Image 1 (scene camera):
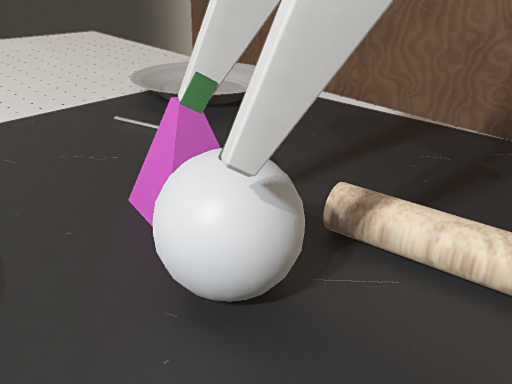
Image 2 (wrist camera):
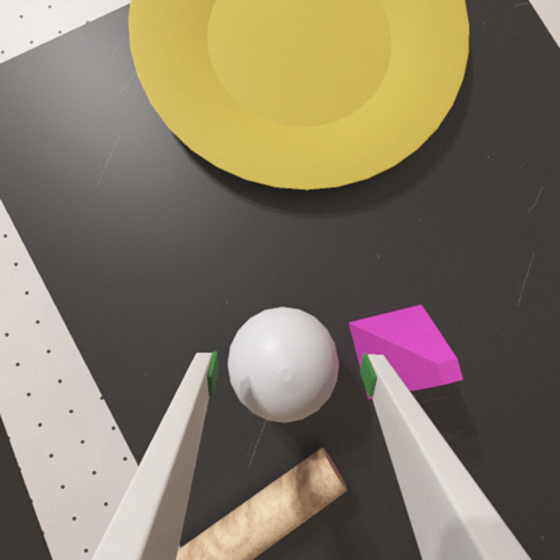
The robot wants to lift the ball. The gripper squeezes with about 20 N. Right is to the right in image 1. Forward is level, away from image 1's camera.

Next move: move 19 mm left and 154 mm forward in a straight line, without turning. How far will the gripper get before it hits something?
All the way
